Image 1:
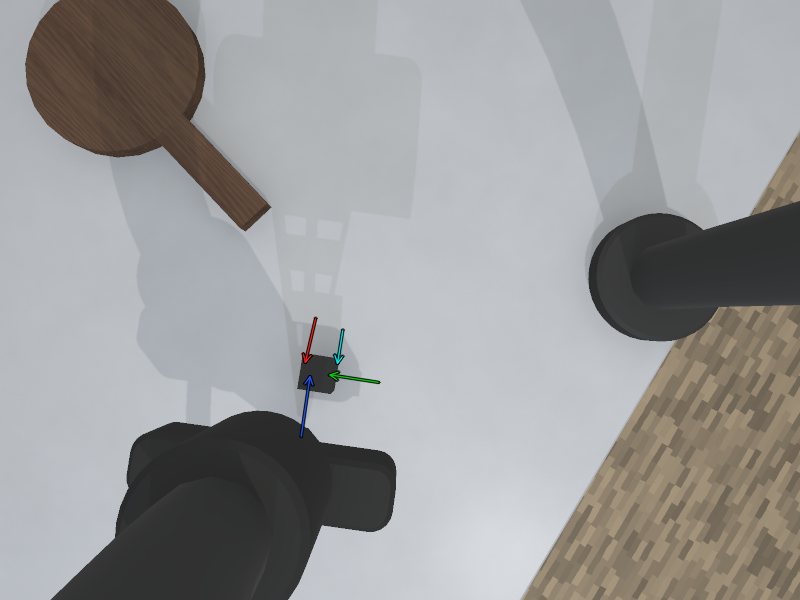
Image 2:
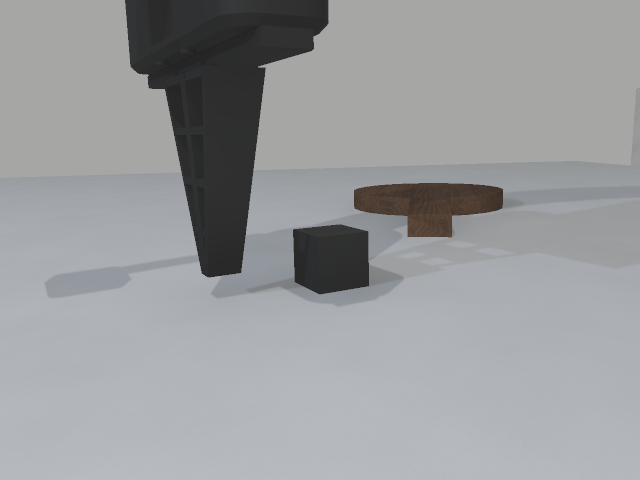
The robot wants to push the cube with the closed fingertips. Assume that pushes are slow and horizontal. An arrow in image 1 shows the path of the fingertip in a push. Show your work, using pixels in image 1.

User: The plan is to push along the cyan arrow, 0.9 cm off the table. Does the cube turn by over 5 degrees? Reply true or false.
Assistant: Center of mass: (318, 373)
Path: (342, 330) to (337, 363)
Looking along the push, its line passes 1.1 cm left of the center of mass.
Pushing on the left turns it clockwise.
Answer: true
